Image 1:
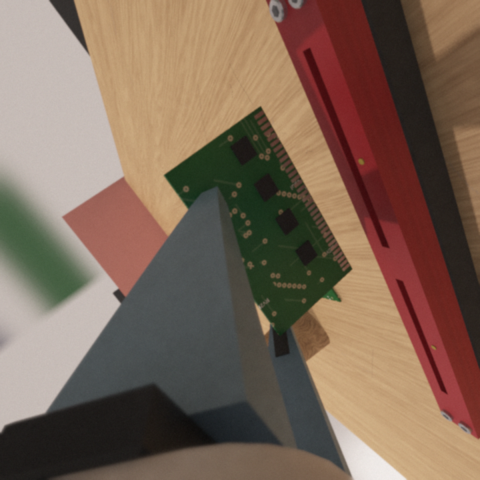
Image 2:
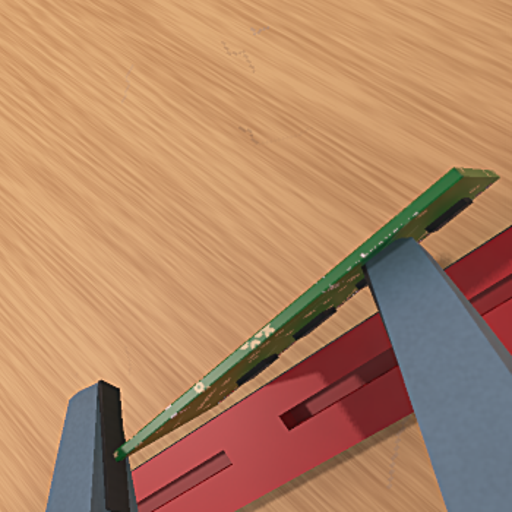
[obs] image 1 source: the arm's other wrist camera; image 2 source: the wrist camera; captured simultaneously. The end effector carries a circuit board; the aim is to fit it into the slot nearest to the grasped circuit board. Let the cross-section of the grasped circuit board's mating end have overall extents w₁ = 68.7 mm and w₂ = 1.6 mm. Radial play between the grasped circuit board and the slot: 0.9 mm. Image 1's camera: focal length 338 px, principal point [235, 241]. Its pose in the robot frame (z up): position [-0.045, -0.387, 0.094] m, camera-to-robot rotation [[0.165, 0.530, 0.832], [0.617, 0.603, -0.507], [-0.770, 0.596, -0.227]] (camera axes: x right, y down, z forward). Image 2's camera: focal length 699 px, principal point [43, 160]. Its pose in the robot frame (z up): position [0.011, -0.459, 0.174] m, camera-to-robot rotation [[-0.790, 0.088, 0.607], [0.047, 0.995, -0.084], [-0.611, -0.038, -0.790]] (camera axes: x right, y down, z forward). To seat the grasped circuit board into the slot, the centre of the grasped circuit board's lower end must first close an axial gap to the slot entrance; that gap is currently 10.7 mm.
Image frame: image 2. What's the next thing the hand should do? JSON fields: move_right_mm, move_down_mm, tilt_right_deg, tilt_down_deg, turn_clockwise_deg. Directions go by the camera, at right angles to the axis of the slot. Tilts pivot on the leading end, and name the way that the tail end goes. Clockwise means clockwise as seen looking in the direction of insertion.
{"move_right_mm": 13.3, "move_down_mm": 6.2, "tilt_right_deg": 1, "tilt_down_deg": -1, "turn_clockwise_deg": 4}
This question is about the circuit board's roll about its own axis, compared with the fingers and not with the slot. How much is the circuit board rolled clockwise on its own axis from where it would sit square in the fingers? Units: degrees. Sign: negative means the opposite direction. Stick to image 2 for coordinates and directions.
-13
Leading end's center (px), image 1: [310, 195]
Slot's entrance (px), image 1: [351, 161]
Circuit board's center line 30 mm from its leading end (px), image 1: [246, 248]
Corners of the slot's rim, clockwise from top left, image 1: [302, 51], [310, 47], [390, 248], [382, 246]
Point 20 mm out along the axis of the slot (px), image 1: [305, 197]
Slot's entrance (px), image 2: [431, 334]
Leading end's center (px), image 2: [339, 301]
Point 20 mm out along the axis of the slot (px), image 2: [409, 353]
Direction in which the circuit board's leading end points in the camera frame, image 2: [0.63, 0.02, 0.78]
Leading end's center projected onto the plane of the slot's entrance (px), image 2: [354, 294]
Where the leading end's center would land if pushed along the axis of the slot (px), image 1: [331, 178]
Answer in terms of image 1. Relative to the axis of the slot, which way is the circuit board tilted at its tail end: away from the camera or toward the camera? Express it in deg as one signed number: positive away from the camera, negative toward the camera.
1
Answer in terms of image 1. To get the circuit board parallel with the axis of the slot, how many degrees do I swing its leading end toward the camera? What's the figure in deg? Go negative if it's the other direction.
-1
